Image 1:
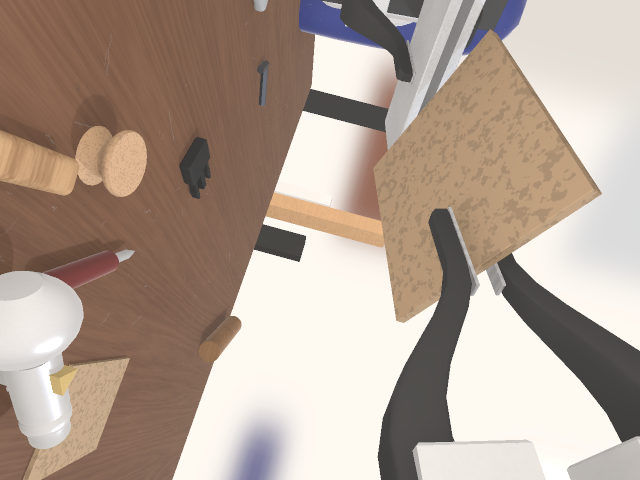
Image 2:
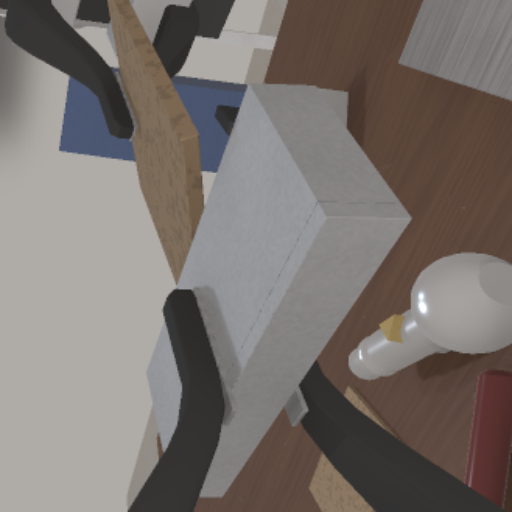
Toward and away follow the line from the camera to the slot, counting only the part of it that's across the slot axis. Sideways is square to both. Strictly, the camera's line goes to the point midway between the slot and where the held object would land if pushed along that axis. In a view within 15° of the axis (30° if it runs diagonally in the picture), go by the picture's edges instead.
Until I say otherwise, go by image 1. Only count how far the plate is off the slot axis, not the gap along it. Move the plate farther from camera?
No

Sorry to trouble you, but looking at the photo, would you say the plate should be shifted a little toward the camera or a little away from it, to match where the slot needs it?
toward

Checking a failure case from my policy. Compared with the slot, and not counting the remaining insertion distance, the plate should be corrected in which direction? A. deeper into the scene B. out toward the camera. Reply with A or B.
B

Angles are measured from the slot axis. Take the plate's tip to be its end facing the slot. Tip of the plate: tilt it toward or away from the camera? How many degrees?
Away, 2°

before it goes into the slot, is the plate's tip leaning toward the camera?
yes

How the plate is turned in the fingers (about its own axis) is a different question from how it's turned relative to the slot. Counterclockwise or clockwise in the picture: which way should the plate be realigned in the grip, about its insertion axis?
counterclockwise

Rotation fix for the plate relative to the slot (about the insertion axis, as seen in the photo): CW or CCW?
CCW

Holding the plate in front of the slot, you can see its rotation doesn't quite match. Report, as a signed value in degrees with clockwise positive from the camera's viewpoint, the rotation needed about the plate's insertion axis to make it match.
-20 degrees

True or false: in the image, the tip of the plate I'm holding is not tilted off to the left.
False

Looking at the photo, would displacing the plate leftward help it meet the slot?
No

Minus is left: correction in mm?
2.9 mm
